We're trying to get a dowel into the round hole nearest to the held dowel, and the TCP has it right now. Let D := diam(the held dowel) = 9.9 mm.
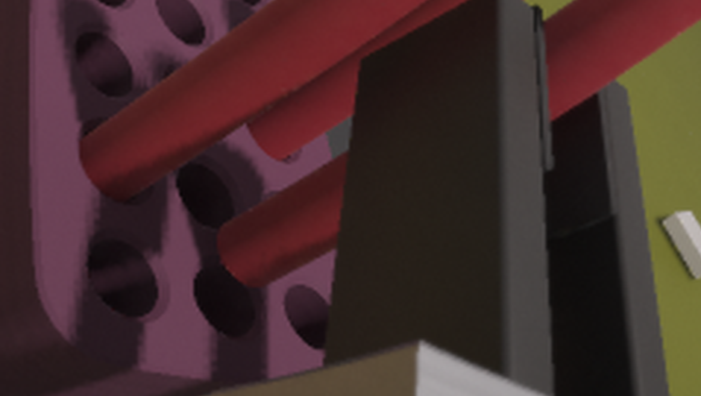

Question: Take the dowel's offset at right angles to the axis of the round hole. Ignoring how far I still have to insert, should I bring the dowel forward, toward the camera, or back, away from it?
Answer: I should bring it forward.

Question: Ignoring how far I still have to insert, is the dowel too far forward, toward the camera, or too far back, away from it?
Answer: It's too far back.

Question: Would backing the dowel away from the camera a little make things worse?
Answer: Yes

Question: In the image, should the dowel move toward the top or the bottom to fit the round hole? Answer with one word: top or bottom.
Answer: bottom

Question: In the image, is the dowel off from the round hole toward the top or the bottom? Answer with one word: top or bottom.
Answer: top

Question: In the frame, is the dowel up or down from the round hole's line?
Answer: It's up from the line in the frame.
